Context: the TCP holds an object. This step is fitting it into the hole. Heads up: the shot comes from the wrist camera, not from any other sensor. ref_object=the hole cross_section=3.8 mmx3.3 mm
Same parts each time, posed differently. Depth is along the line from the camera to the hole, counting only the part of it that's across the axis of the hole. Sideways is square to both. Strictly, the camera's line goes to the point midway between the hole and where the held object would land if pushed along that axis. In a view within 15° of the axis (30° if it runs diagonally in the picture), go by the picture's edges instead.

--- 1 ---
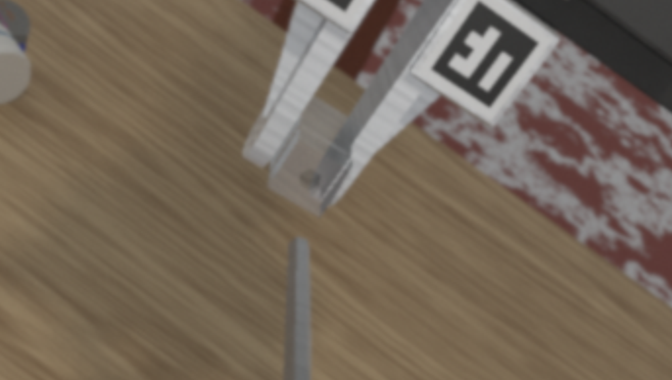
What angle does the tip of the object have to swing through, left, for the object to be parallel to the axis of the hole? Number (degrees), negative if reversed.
-1

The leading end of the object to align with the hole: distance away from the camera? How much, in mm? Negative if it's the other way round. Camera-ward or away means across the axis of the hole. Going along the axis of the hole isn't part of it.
0.0

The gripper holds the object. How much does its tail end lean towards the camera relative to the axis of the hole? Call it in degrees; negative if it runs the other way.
7

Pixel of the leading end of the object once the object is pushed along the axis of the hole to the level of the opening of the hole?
(303, 179)

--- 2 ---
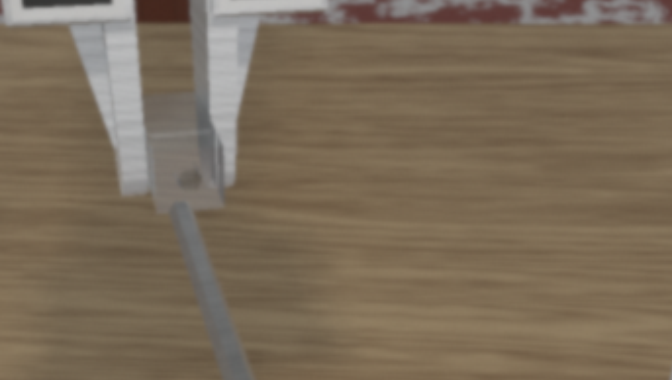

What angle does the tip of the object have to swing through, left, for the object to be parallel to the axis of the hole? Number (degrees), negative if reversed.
0

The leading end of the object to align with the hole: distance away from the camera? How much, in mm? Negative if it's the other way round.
1.3

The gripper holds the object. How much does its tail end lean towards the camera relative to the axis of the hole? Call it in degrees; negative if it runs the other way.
0

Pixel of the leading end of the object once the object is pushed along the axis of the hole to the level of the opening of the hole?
(169, 179)

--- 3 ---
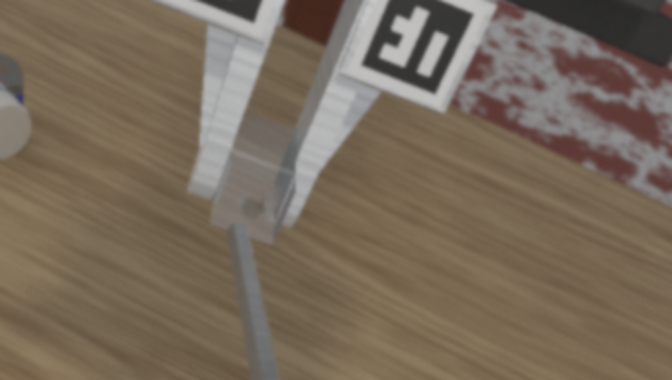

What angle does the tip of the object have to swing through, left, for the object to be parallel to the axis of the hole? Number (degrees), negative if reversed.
-7

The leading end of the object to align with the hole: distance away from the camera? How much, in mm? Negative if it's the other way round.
1.0

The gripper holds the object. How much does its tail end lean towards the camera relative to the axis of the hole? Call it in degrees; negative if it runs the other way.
6

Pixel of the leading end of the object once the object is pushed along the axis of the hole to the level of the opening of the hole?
(240, 201)

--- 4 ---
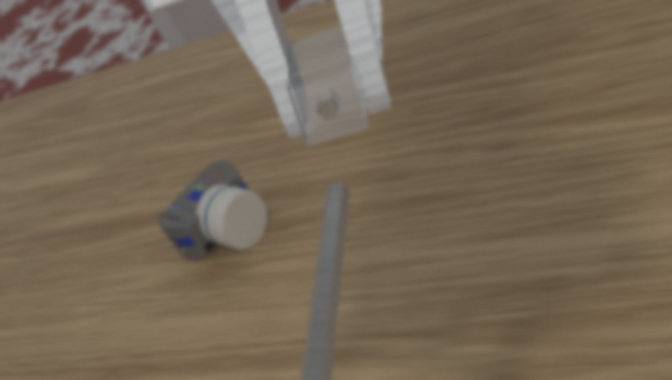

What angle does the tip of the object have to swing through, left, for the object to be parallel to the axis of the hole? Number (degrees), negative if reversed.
5

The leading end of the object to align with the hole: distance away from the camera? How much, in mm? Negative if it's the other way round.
-2.3

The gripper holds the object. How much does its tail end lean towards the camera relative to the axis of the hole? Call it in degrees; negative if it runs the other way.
-2

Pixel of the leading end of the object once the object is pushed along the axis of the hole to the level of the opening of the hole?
(333, 123)

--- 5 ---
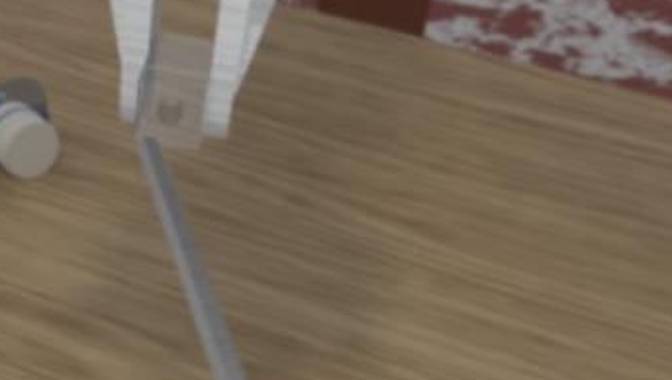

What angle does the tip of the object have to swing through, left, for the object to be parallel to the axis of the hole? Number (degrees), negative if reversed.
-21

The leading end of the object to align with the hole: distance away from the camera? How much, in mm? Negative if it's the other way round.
5.5

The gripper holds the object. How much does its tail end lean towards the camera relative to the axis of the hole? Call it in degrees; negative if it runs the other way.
-4

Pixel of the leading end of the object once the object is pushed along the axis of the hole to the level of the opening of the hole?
(170, 79)

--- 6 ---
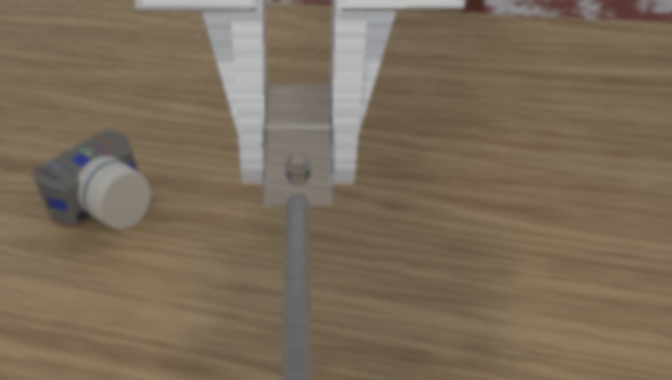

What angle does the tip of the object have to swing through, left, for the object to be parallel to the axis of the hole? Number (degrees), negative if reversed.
0

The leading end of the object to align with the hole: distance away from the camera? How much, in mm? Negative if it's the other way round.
0.0

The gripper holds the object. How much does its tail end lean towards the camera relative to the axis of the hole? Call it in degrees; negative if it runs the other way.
0

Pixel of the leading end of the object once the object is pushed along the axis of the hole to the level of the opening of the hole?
(298, 175)

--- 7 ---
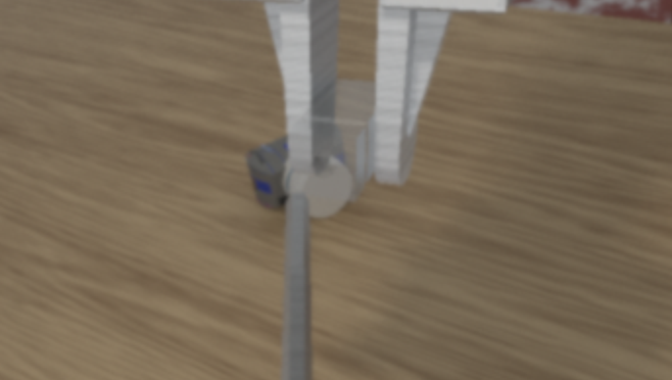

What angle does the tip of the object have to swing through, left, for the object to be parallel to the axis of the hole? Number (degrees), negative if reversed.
-16

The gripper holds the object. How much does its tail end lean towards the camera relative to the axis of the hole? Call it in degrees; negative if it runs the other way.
10

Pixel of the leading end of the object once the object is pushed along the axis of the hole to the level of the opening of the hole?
(321, 167)

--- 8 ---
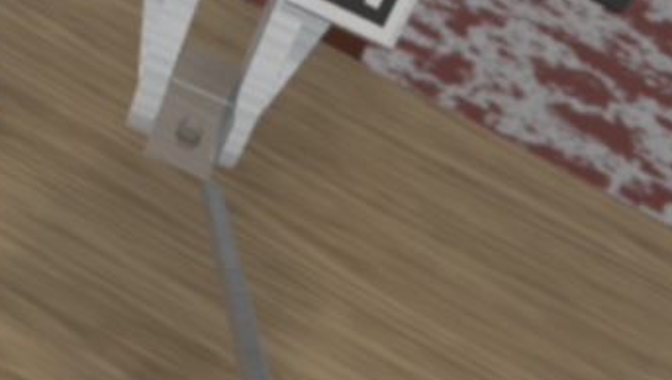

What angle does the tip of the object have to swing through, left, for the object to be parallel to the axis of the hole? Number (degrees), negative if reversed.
-12

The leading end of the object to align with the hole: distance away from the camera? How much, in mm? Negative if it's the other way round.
-1.9

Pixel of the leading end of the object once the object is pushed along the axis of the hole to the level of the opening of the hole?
(216, 157)
